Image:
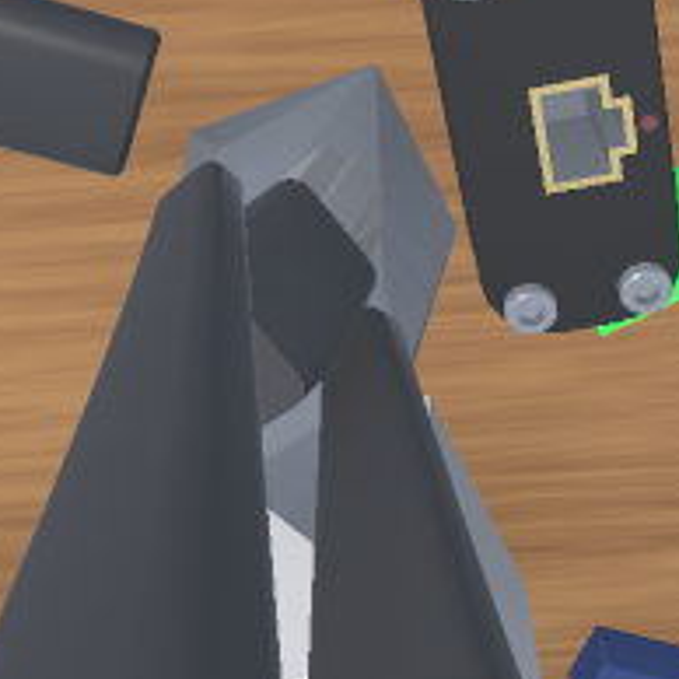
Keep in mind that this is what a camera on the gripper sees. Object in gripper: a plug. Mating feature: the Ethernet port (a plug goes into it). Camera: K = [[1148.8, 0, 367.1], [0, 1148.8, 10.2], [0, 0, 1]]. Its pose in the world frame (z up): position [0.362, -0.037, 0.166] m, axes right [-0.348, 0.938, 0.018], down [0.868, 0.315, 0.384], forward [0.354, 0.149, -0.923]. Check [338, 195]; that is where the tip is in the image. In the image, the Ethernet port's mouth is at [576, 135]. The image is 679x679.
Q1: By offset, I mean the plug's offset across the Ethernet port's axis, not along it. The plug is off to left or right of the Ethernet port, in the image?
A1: Left

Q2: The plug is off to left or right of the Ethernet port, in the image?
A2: Left

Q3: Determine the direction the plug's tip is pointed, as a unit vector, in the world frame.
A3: [0.02, 0.29, -0.96]

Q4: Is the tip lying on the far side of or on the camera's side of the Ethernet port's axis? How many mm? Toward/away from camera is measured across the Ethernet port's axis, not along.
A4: Far side, 1 mm

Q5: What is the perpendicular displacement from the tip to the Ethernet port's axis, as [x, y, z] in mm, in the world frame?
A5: [-15.9, 23.8, 0.0]

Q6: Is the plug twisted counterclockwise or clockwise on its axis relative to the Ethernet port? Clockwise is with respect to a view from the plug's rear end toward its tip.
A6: Counterclockwise

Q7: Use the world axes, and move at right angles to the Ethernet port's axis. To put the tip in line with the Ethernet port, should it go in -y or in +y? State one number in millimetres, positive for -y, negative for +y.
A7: -24

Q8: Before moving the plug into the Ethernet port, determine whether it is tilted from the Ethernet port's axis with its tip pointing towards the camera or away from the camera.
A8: Away

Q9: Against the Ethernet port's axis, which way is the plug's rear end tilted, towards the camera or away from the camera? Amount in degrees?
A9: Towards, 10°

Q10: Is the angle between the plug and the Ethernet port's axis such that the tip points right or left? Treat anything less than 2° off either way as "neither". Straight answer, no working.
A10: Right

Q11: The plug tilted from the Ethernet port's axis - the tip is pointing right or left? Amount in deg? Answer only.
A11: Right, 14°
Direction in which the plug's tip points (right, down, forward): [0.24, -0.26, 0.94]
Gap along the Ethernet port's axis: 2 mm
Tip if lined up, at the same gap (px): [579, 143]
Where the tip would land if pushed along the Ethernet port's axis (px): [338, 186]
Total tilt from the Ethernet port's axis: 17°
